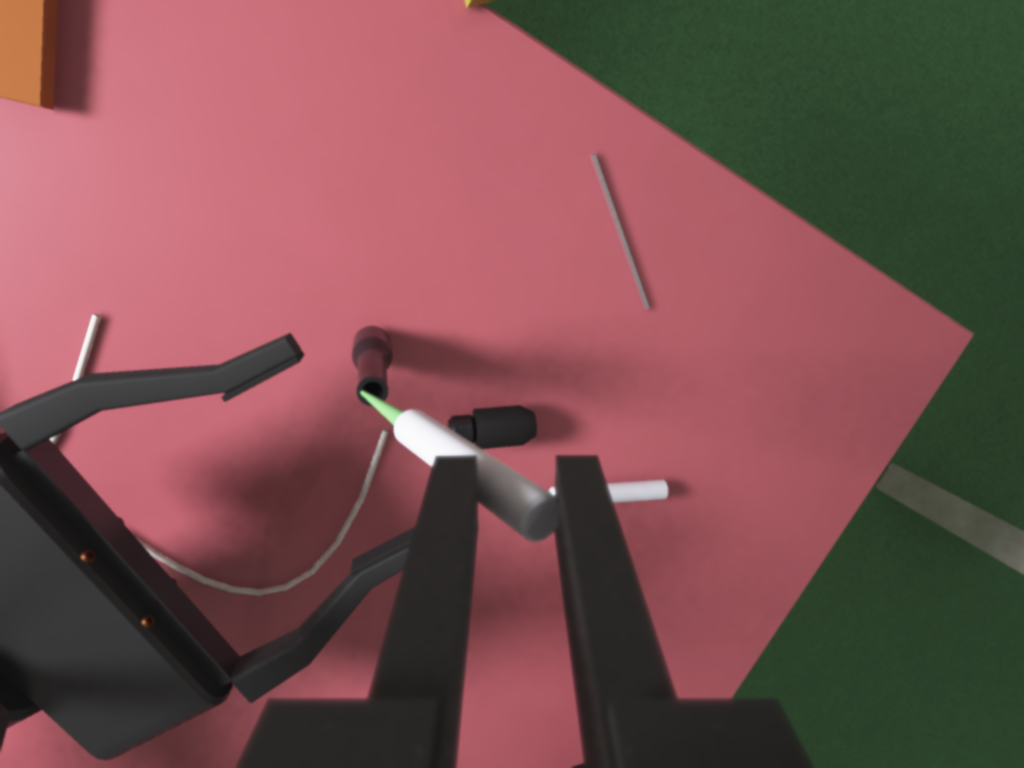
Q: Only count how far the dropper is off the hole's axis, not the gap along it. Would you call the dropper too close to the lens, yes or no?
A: Yes
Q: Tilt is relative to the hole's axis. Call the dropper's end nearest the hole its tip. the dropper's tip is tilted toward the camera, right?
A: no
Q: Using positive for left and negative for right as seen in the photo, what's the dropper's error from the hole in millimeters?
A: +3.7 mm
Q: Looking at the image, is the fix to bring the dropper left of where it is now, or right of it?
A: The fix is to bring it right.
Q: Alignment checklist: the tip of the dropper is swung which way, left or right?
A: left
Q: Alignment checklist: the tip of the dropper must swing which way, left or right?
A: right
